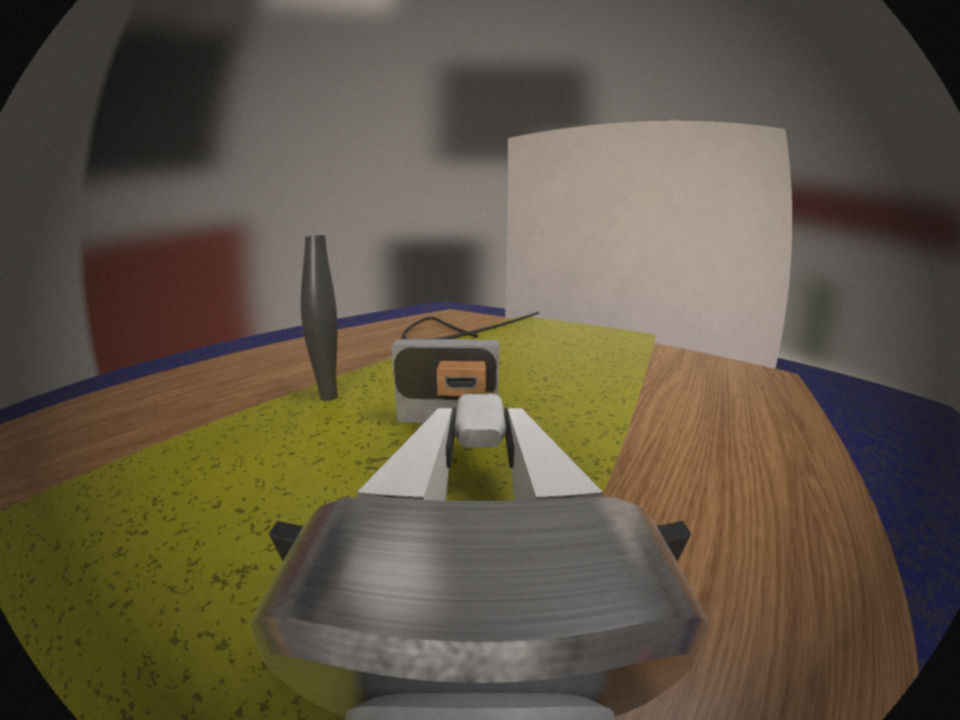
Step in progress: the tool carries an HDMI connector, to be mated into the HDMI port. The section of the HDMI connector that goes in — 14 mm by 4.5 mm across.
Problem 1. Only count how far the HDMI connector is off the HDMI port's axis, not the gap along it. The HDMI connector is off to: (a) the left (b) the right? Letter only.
b
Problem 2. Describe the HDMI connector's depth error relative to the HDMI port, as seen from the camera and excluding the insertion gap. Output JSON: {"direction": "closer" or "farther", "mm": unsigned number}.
{"direction": "farther", "mm": 2.8}
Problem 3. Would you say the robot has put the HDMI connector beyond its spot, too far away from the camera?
Yes
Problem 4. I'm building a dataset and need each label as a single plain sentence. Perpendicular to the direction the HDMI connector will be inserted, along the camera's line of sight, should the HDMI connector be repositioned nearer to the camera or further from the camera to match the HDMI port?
It should be repositioned nearer to the camera.
